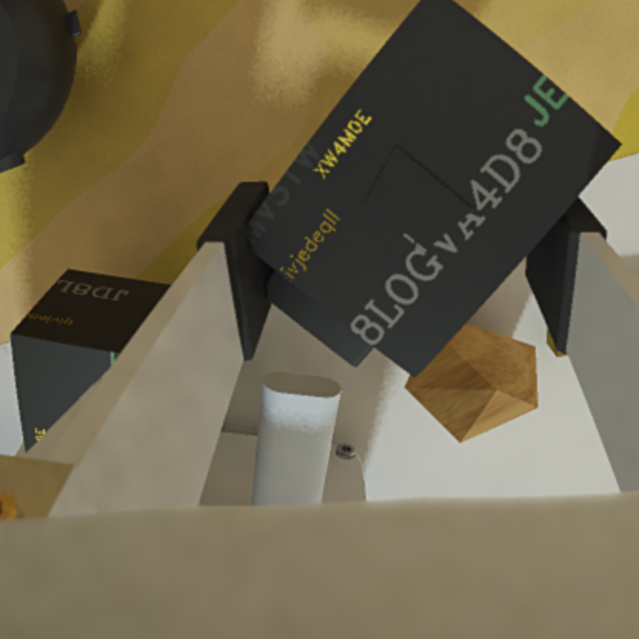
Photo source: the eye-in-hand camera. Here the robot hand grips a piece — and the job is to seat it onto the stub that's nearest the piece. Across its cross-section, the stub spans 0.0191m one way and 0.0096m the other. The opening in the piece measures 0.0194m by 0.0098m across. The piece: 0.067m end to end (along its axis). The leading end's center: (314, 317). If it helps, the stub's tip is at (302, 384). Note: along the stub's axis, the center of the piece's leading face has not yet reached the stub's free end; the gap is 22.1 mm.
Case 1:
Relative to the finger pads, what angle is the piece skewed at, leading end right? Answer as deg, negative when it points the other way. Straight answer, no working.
-40

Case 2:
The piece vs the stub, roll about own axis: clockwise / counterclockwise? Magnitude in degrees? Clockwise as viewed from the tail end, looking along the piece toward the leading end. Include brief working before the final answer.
Across its leading end, its midline runs from (267, 279) to (362, 353)
Matched to the stub, that would run from (264, 285) to (362, 346)
So it's rolled about 15° clockwise
Answer: 15° clockwise

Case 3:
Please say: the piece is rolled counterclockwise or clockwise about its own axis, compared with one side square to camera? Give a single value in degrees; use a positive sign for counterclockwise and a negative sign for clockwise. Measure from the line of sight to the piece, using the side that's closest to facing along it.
+3

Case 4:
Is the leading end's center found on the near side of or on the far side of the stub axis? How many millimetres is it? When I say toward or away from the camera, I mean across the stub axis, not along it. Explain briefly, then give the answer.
Leading end at (314, 317), stub at (302, 384)
Gap along the axis ≈ 22.1 mm
Pushed straight on, it lands at (301, 401)
Its miss has a component of 16.5 px to the near side
Scale that way ≈ 2.28 px/mm
Offset = 16.5 / 2.28 = 7.2 mm
Answer: 7.2 mm to the near side

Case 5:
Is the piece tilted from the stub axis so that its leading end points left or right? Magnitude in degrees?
27° left

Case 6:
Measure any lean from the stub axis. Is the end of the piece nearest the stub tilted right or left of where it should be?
left

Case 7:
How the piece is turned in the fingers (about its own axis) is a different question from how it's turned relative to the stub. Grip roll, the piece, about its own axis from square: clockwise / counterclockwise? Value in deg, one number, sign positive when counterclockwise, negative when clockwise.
-7

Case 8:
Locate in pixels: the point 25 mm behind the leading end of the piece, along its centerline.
(386, 229)

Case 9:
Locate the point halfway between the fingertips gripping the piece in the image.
(401, 230)

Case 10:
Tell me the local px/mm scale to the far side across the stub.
2.2

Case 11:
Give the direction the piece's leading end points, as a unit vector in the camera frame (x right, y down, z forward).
[-0.62, 0.74, 0.24]

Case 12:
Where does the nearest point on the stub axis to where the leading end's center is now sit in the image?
(314, 303)
